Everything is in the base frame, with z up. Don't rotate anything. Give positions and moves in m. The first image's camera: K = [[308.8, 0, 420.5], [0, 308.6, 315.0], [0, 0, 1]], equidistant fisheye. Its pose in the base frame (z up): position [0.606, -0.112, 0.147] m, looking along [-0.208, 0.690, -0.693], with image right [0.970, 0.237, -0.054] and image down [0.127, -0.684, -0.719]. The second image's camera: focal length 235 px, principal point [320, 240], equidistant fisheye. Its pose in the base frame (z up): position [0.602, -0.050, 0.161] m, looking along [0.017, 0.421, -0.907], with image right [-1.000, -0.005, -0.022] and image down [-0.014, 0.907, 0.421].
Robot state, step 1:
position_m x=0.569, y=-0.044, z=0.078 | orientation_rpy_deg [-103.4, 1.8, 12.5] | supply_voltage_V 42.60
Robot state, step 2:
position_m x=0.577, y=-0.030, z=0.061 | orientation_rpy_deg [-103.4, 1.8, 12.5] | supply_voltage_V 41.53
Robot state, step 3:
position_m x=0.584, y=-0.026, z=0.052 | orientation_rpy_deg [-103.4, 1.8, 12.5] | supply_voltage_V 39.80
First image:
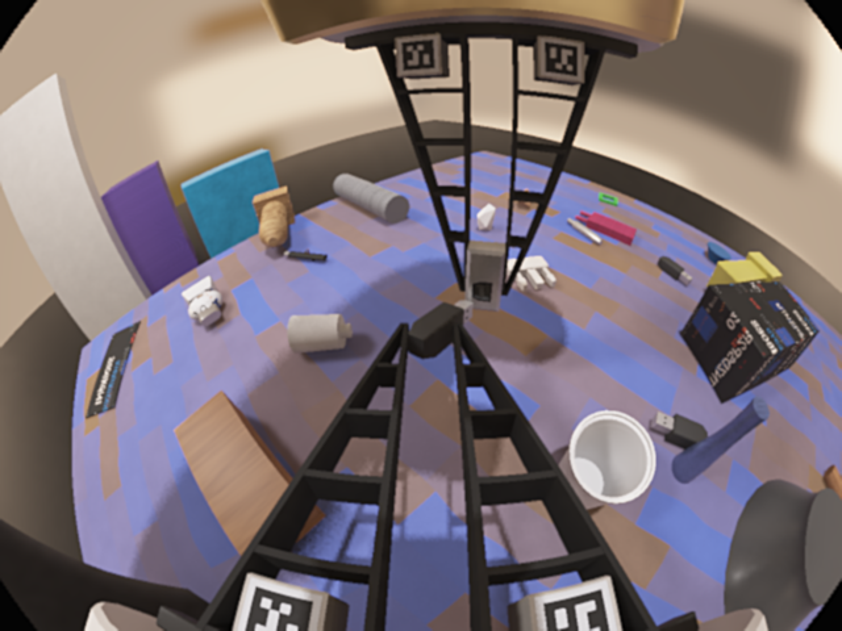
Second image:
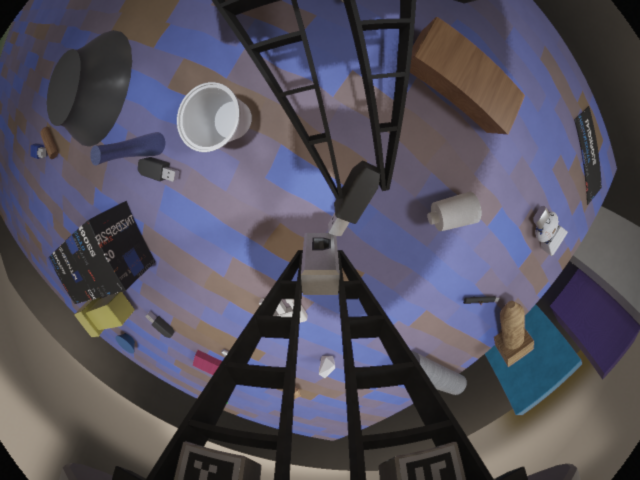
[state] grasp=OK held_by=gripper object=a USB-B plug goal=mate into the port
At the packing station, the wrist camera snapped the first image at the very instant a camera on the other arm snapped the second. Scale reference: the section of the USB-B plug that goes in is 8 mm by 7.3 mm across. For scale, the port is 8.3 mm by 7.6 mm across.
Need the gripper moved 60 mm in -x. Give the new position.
x=0.524, y=-0.026, z=0.052
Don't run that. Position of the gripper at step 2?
x=0.577, y=-0.030, z=0.061
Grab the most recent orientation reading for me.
[-103.4, 1.8, 12.5]
